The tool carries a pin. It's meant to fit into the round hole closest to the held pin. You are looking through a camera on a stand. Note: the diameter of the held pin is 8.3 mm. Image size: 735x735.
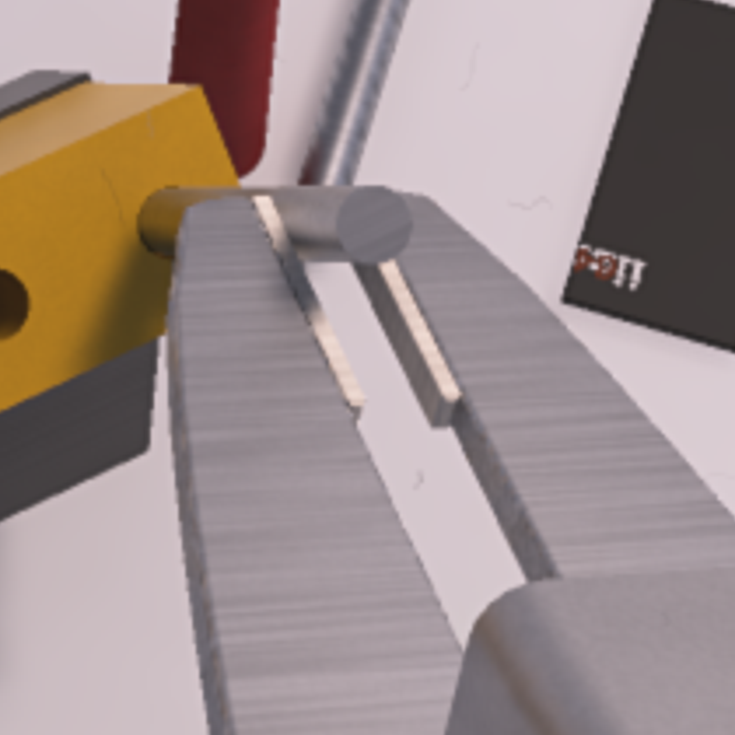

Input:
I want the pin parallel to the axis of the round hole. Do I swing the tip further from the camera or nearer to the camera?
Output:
nearer

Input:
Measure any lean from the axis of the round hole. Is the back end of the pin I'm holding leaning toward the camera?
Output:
Yes.

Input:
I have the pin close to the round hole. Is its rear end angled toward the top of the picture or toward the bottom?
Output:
Top

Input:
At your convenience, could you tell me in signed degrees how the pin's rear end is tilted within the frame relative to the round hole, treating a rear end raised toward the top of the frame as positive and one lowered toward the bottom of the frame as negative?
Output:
+2°
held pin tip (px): (171, 221)
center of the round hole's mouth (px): (172, 223)
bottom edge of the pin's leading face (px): (167, 255)
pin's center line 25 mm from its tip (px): (234, 222)
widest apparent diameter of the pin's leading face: 67 px
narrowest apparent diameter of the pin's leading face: 64 px
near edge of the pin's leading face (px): (139, 217)
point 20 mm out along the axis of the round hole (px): (231, 230)
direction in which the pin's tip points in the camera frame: [-0.18, 0.02, 0.98]
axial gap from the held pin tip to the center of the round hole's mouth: 0.4 mm
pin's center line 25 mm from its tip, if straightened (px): (246, 231)
